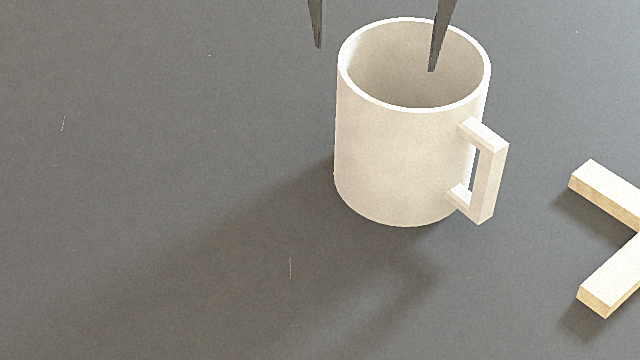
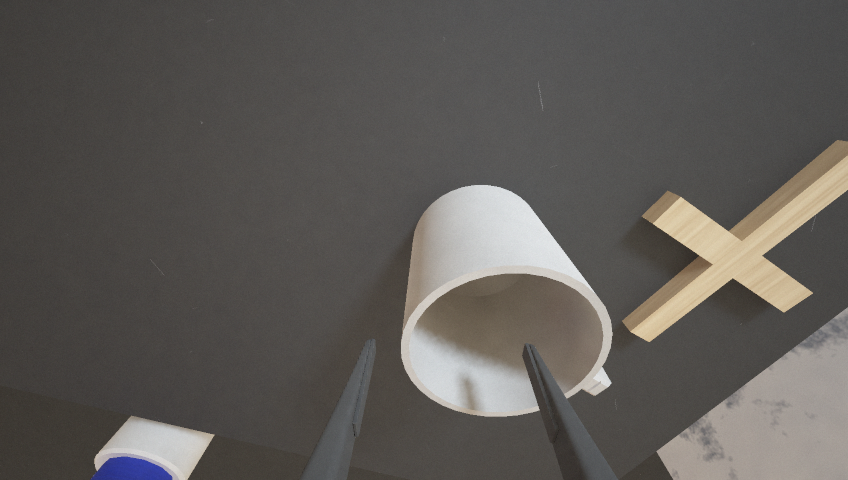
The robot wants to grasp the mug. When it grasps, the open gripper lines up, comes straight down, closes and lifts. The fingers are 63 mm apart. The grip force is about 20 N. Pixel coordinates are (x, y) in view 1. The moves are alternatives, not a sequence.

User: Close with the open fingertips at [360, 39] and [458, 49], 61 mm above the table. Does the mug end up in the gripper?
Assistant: No.

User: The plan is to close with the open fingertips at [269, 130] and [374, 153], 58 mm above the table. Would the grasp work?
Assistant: No.

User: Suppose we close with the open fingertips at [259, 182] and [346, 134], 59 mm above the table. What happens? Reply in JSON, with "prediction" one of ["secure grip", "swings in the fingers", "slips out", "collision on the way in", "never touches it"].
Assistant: {"prediction": "collision on the way in"}

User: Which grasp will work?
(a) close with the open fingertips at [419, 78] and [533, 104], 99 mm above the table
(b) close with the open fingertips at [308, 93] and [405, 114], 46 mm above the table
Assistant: (b)
